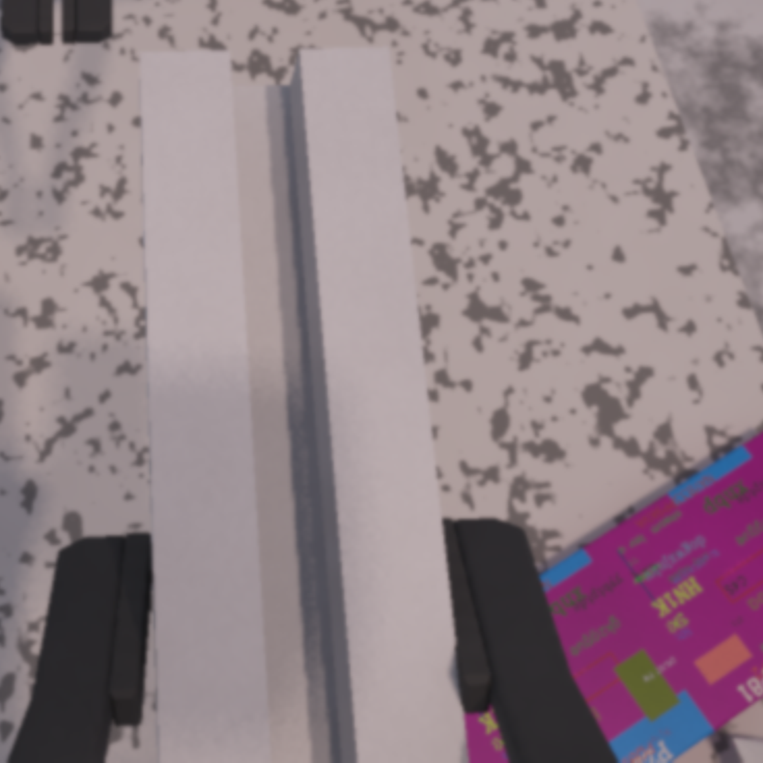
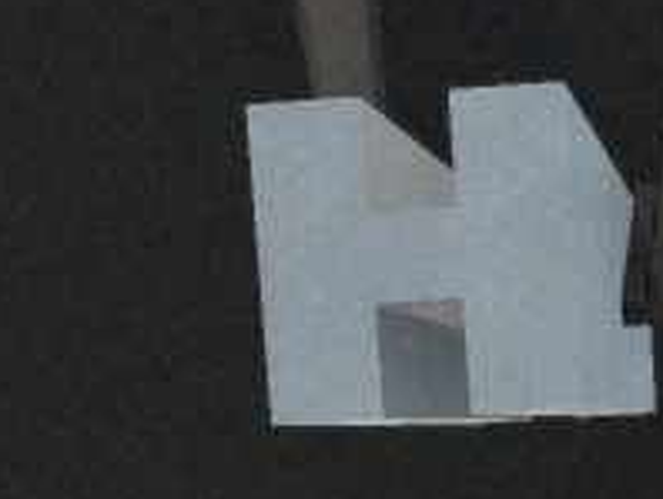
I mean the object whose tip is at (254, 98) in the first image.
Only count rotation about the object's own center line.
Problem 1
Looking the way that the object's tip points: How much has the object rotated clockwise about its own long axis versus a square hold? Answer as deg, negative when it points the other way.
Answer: 7
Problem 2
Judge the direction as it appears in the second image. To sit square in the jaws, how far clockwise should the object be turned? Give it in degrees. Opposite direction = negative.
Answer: 7
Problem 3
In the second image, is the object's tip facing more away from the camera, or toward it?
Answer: toward
